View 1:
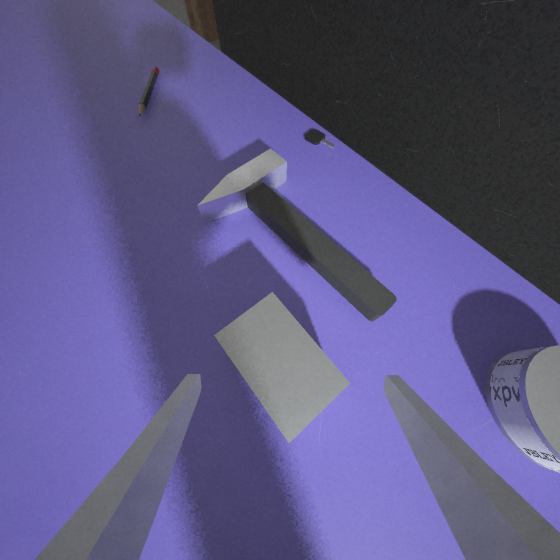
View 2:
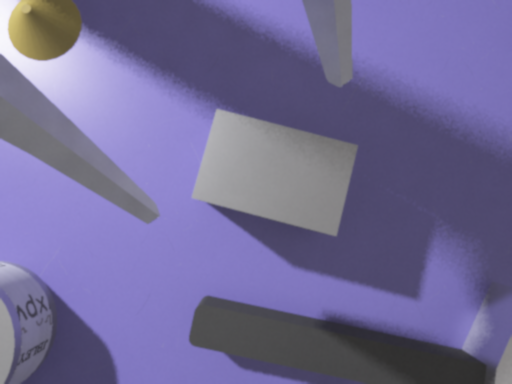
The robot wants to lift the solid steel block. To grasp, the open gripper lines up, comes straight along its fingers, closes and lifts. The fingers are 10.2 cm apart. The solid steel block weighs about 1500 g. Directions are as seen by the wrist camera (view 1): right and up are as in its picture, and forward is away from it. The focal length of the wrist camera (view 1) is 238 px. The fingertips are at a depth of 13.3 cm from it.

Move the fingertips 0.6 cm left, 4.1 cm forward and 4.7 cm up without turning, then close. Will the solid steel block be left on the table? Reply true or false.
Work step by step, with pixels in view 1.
Open fingertips: (211, 292) and (351, 293)
Their height above the table: 5.1 cm
Way in: clear.
Between the pads: nothing. They close 0.5 cm short of it.
Answer: true

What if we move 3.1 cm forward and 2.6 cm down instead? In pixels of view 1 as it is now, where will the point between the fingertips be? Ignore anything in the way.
(290, 400)

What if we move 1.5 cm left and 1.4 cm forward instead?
(267, 372)
